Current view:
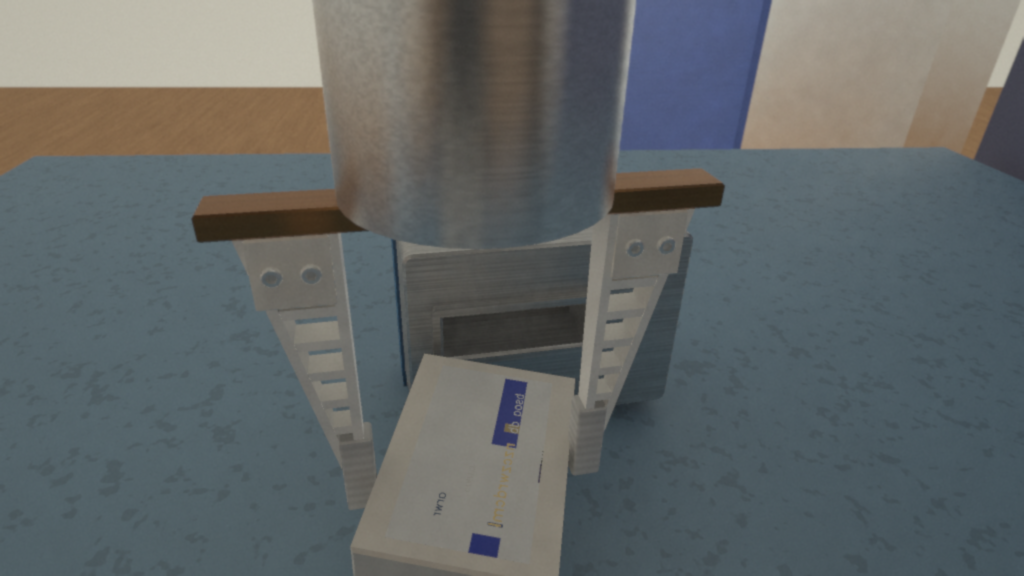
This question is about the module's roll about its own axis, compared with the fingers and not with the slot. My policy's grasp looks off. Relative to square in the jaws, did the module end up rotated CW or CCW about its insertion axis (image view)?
CW
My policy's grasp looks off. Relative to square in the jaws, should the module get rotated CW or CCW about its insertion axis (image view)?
CCW
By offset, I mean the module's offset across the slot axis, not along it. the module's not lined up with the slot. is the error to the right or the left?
to the left
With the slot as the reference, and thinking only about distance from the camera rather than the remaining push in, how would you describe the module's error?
Further from the camera than the target
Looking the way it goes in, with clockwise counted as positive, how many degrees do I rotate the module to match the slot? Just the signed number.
-4
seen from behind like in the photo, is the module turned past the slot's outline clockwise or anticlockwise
clockwise
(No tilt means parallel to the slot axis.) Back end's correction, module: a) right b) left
a
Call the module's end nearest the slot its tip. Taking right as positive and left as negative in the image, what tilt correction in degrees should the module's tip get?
-21°
